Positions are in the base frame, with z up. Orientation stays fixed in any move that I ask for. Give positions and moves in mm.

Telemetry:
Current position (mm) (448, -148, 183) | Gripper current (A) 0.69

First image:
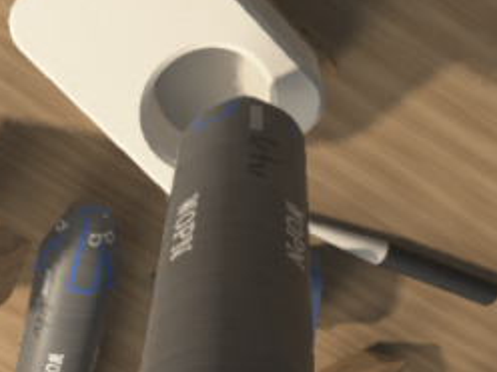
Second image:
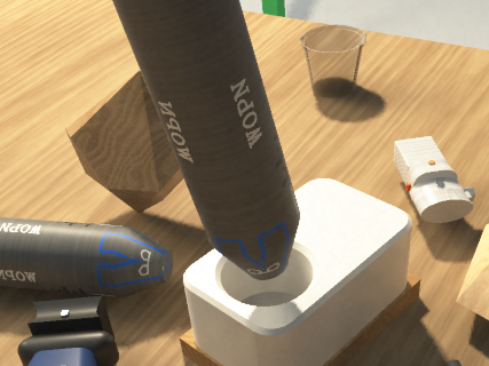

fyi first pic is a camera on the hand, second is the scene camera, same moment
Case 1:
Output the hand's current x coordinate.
448 mm
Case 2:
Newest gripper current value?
0.69 A
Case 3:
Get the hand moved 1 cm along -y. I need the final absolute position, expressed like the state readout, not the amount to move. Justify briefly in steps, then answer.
Now at (448, -148, 183)
Move by (0, -10, 0)
x: 448 + 0 = 448
y: -148 - 10 = -158
z: 183 + 0 = 183
=> (448, -158, 183)
